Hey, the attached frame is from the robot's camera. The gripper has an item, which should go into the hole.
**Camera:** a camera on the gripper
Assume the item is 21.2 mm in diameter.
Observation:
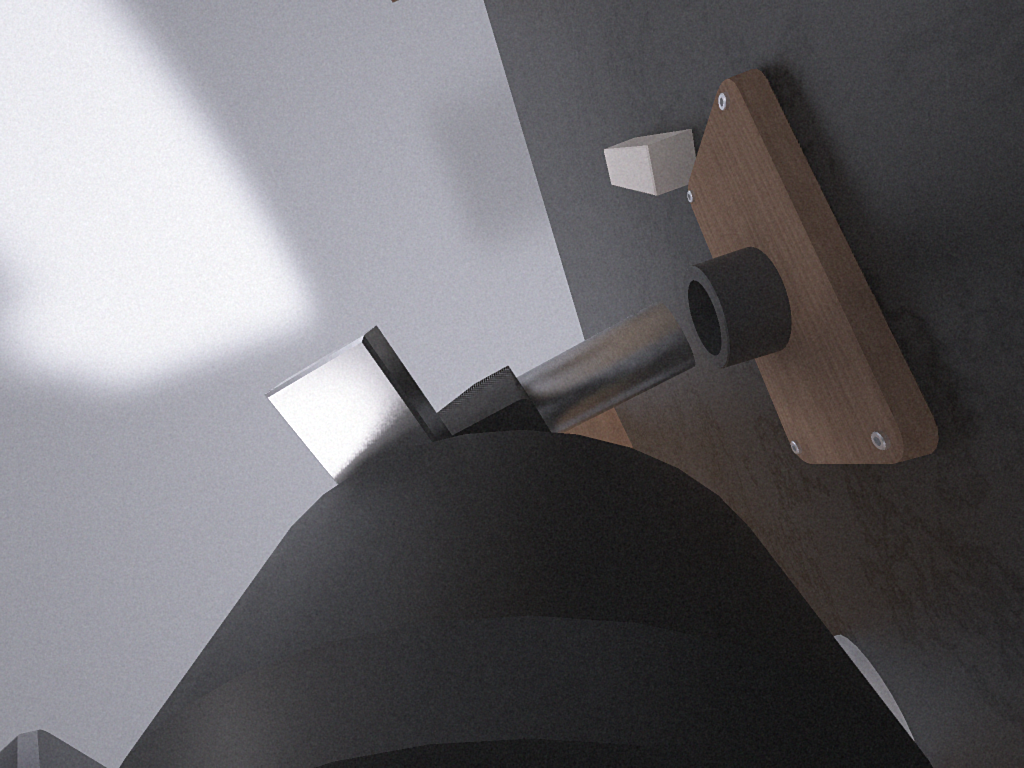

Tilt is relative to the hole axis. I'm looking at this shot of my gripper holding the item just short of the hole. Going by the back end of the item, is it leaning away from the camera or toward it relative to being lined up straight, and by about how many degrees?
Away from the camera, 2.6°
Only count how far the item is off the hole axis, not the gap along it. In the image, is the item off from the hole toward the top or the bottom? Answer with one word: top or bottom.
bottom
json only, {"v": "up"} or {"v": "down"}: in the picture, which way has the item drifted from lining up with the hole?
{"v": "down"}
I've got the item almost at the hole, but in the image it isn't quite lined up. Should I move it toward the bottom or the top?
top
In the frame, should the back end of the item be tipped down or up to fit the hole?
up
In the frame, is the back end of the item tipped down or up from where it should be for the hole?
down
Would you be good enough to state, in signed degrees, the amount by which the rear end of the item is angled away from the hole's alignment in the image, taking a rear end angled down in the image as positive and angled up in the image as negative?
+10.5°
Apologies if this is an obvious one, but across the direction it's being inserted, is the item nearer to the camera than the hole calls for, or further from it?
nearer
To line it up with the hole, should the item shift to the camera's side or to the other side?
the other side
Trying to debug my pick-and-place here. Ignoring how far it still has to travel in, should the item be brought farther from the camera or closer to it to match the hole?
Farther
